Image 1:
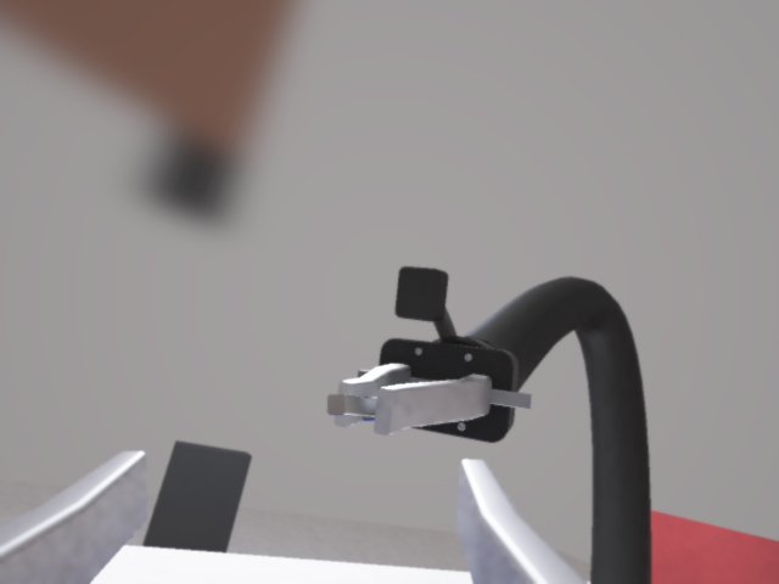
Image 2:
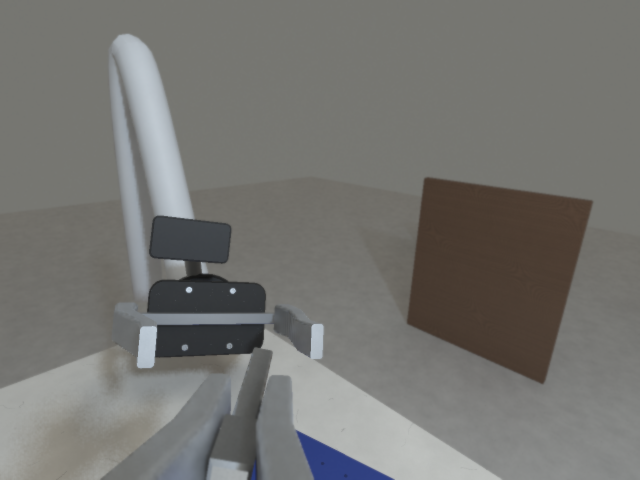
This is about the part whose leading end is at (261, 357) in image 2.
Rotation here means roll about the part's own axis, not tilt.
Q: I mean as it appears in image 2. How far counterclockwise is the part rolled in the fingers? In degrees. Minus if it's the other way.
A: -10.1

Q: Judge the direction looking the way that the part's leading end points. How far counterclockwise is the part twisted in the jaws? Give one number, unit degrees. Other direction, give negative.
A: -10.1

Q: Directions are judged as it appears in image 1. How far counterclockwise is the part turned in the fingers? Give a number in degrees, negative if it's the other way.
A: 10.1
